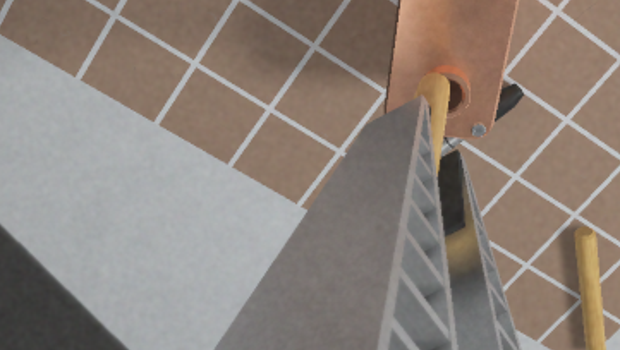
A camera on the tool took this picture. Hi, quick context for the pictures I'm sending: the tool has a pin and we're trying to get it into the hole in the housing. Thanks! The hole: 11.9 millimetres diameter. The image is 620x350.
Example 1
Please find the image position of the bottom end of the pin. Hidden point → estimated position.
(434, 87)

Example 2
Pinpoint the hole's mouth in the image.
(445, 96)

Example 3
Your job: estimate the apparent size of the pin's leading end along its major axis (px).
23

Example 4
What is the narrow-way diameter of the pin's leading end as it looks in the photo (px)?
22

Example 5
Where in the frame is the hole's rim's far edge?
(445, 111)

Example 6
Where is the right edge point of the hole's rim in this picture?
(462, 95)

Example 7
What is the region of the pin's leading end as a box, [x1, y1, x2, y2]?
[422, 76, 446, 98]

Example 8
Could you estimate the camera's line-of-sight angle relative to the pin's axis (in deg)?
14

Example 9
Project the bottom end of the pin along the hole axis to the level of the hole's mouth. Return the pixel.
(434, 82)

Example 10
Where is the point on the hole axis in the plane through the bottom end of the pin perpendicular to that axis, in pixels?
(445, 101)

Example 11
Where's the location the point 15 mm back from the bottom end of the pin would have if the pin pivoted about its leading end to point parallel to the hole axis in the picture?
(434, 106)

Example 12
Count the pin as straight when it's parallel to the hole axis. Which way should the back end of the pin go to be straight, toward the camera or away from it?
Away from the camera, by 10°.

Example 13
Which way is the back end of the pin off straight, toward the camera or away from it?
Toward the camera, by 10°.

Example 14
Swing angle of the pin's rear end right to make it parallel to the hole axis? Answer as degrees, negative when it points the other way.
3

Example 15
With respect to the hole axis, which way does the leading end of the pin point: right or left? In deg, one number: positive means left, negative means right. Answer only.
-3

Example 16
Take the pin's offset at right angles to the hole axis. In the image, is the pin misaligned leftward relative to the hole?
Yes

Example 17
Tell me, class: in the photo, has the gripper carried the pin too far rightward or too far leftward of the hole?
It has carried it too far leftward.

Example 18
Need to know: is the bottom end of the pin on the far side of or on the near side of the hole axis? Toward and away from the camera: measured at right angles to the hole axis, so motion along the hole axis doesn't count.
Near side
